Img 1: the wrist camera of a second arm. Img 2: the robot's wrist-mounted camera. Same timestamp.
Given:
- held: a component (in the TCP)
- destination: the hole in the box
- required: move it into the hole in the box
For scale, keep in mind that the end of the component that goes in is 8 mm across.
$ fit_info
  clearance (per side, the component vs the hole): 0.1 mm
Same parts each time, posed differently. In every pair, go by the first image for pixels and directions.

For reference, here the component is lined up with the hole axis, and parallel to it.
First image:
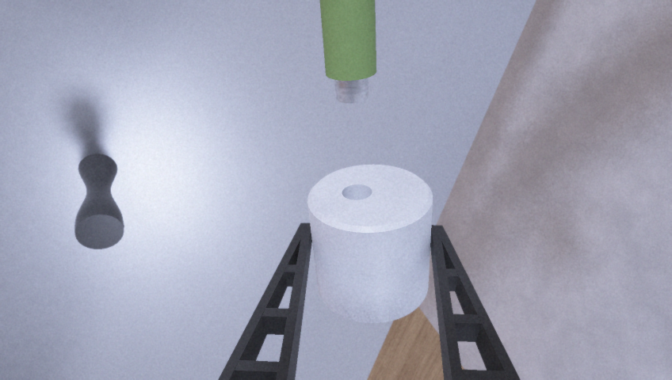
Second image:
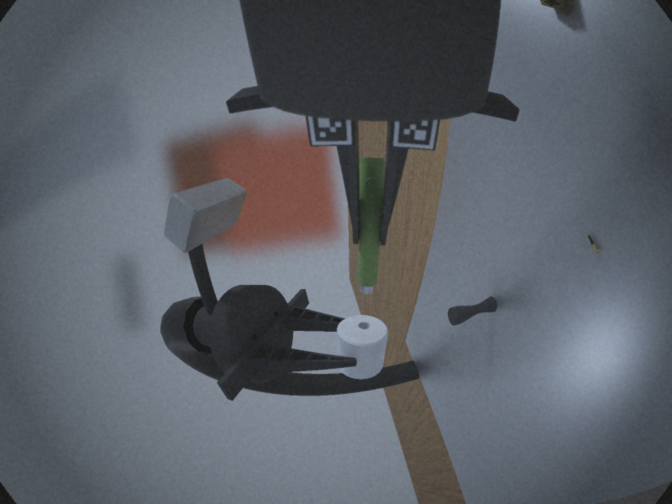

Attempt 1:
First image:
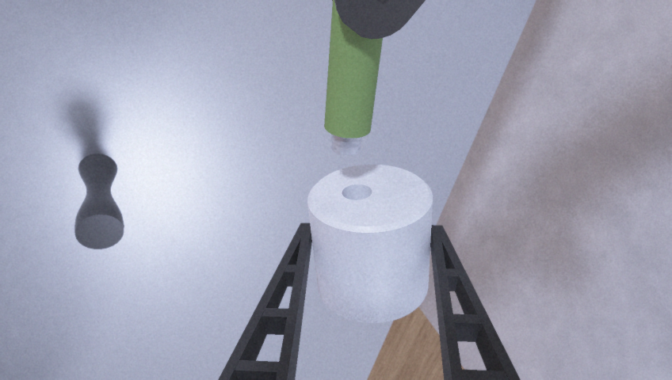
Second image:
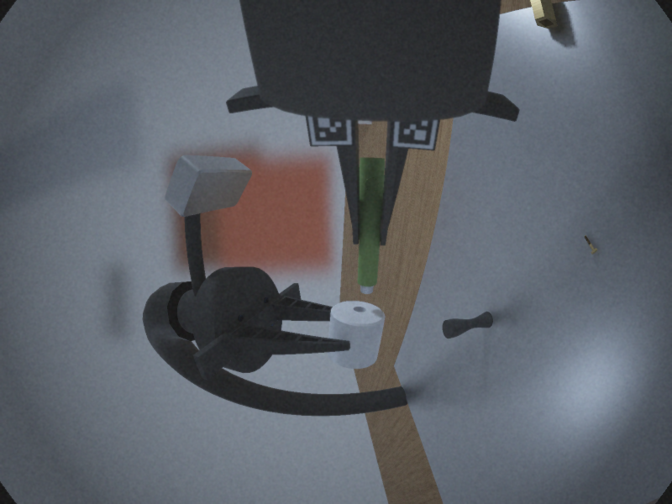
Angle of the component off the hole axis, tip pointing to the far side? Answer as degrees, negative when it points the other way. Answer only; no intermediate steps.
2.7
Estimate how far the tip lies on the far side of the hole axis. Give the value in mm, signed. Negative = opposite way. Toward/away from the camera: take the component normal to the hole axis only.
2.6
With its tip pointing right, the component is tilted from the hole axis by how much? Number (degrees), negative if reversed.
-8.1
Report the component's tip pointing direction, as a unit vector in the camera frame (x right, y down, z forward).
[-0.08, 0.83, 0.56]
